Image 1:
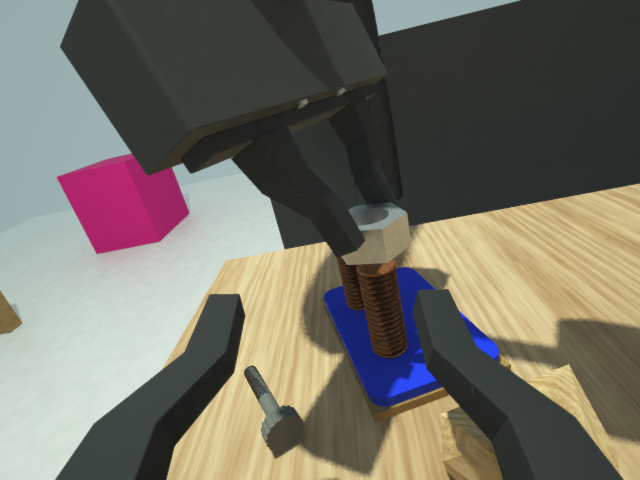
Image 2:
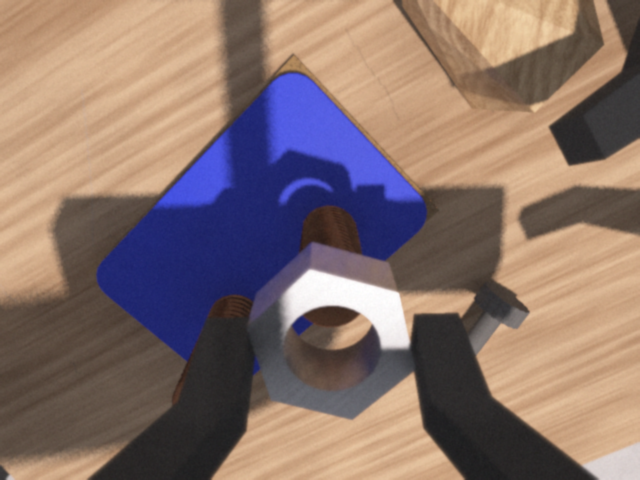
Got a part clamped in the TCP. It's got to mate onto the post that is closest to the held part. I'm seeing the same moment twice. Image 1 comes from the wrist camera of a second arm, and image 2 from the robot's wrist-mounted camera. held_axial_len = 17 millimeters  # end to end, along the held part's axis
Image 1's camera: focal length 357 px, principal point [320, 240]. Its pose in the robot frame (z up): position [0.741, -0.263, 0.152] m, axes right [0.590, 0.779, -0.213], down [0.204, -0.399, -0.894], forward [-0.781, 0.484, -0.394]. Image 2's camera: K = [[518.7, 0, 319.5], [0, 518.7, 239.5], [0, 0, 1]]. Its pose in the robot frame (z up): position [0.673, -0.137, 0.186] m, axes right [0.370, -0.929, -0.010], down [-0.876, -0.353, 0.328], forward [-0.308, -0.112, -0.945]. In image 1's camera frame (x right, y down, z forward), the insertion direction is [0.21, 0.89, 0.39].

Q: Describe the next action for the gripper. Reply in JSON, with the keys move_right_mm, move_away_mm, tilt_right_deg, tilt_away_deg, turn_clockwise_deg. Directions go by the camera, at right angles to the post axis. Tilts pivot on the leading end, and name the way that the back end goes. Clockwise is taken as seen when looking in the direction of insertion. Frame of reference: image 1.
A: {"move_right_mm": 0.0, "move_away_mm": 0.0, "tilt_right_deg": 0, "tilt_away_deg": 0, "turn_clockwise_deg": 0}
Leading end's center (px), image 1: [372, 248]
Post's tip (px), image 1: [375, 264]
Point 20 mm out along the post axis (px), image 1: [369, 228]
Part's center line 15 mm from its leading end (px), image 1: [367, 220]
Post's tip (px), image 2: [331, 295]
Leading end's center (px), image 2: [331, 312]
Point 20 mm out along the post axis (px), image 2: [331, 334]
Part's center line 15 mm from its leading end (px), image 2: [332, 344]
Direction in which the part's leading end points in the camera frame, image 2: [0.01, -0.33, 0.94]
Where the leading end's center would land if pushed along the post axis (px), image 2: [331, 295]
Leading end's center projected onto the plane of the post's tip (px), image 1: [375, 264]
